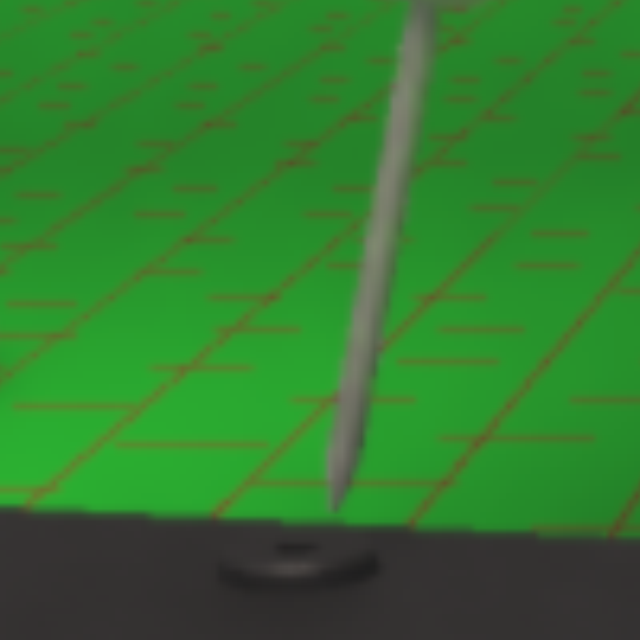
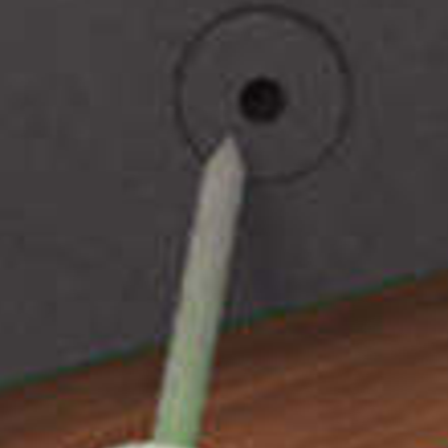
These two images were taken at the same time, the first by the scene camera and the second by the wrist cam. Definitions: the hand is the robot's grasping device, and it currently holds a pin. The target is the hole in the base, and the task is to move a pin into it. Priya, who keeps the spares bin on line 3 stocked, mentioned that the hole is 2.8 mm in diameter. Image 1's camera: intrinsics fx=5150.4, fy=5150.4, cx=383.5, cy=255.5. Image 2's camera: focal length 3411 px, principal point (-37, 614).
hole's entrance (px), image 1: (297, 547)
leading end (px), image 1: (333, 512)
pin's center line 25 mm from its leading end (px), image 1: (408, 105)
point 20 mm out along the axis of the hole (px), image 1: (278, 222)
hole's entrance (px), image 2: (262, 101)
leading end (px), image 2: (230, 140)
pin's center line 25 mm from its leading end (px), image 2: (179, 418)
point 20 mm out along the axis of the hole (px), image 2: (266, 230)
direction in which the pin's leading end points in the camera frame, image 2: [0.16, -0.65, 0.74]
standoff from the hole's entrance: 2 mm
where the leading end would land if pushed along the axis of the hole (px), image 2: (230, 128)
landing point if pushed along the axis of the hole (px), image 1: (335, 545)
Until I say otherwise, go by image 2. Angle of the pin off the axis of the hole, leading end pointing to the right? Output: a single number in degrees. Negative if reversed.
6
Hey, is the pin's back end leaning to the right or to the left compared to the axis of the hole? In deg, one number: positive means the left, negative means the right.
6
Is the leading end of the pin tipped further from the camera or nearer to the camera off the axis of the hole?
nearer
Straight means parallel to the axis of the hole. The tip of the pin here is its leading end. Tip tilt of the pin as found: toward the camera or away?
As found, the tip is tilted 14° toward the camera.
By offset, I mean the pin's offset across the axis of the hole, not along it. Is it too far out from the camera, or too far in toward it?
Too far out from the camera, 2 mm.
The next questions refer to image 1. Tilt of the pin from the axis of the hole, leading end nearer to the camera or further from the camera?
nearer
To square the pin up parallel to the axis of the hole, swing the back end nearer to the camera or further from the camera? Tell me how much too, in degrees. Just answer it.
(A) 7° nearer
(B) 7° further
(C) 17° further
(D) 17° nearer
A
